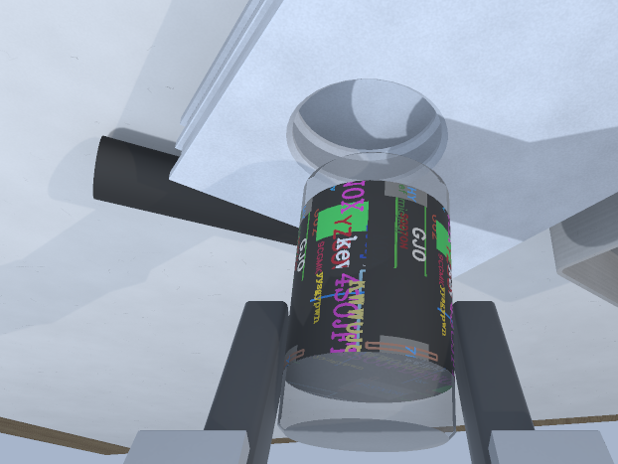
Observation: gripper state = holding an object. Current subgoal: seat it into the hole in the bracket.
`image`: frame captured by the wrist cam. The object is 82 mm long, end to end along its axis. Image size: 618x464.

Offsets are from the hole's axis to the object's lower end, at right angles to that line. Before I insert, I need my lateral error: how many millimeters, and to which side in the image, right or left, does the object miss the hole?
3.2 mm, right
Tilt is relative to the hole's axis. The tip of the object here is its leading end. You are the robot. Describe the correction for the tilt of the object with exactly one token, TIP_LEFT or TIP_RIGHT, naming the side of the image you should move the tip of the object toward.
TIP_LEFT
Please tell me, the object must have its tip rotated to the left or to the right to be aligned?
To the left.
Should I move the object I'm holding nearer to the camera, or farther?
I should move it nearer.
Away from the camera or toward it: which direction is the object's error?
Away from the camera.
